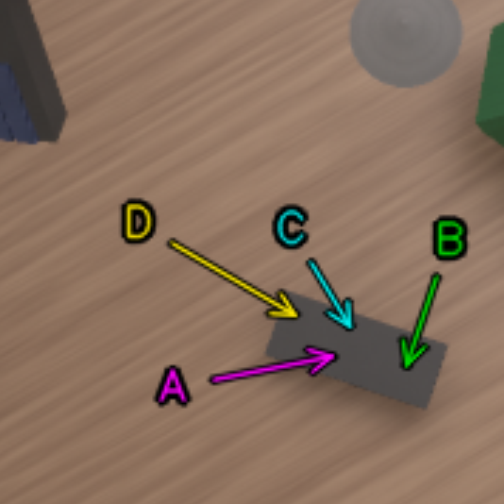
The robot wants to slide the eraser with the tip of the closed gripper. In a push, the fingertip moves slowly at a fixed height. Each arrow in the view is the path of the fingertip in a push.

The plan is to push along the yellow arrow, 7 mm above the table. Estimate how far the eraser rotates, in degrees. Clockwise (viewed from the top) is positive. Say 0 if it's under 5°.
0
